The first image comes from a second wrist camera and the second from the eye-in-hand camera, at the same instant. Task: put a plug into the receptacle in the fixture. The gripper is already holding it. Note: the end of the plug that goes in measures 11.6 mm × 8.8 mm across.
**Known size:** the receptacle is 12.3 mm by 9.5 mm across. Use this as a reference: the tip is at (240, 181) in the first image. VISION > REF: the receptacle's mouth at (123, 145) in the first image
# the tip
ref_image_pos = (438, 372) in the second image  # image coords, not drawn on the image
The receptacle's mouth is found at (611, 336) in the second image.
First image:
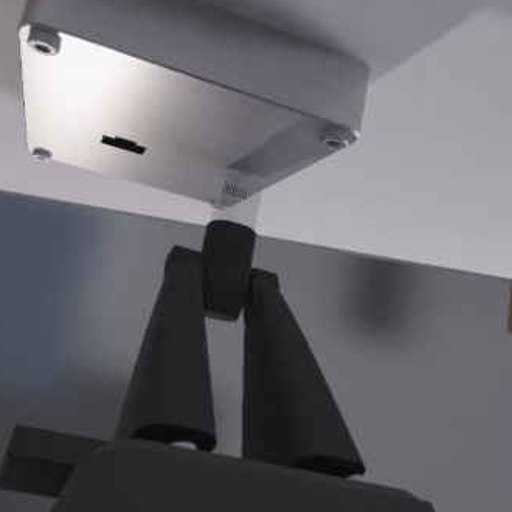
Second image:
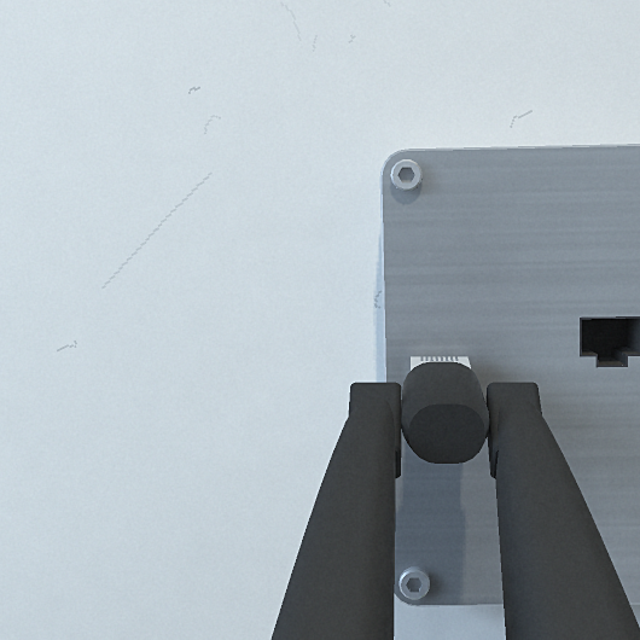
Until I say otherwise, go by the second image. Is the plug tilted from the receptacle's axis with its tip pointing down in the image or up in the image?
up

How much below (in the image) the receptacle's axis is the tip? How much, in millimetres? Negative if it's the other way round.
7.2

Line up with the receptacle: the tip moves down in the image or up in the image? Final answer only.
up

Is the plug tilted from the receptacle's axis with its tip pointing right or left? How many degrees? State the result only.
left, 1 deg
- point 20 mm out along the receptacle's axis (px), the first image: (106, 210)
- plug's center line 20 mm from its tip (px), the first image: (228, 244)
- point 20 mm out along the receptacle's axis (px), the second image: (633, 345)
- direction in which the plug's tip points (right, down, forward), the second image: [0.00, -0.18, 0.98]
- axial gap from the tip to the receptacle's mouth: 2.3 mm
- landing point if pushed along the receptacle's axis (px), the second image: (438, 371)
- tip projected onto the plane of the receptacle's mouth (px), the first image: (242, 173)
